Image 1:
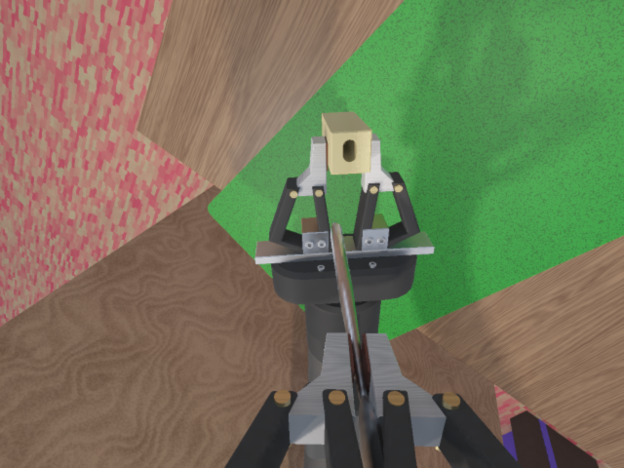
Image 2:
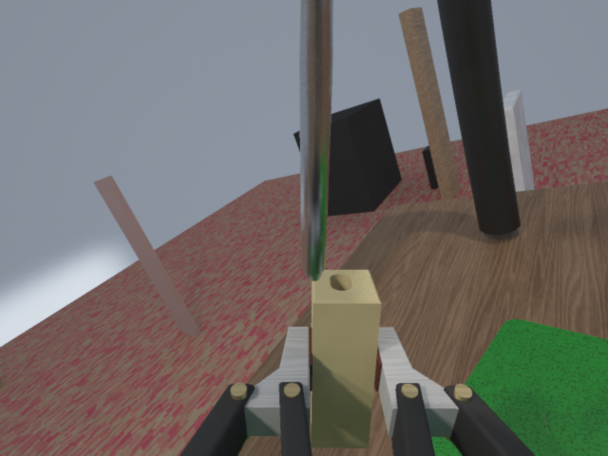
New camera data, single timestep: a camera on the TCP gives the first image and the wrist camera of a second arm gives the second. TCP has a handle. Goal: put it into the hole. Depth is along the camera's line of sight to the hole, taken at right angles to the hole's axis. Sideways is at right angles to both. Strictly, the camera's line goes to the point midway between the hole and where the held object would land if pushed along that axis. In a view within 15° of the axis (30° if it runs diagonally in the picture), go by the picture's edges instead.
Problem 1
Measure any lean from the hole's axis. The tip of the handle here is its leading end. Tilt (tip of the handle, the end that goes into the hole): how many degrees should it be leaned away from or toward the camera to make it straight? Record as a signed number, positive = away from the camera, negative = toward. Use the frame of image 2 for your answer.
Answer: -12°
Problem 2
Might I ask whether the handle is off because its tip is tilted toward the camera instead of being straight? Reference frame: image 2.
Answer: No
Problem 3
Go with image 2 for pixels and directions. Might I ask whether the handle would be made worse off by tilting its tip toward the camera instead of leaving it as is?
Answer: No
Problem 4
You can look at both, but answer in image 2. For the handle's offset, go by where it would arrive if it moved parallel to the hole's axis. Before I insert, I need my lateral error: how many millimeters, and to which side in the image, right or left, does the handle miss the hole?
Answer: 7.6 mm, left
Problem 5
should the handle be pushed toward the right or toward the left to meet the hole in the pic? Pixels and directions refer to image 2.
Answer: toward the right
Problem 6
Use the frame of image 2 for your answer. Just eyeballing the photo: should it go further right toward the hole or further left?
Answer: It should go further right.
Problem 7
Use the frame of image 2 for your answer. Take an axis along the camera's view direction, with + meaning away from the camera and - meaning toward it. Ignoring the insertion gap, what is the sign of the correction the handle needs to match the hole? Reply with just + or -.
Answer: +
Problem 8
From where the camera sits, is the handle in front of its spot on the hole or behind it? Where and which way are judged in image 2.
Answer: in front
